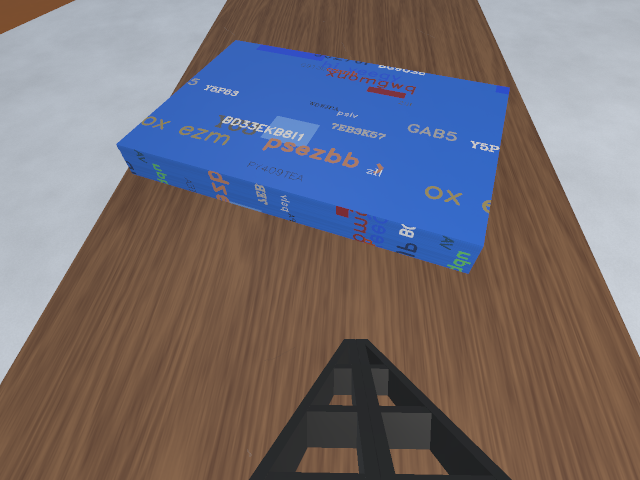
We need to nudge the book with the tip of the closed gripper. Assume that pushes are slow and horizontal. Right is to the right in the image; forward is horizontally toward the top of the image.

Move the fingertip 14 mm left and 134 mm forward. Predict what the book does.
It slides along with almost no turn.
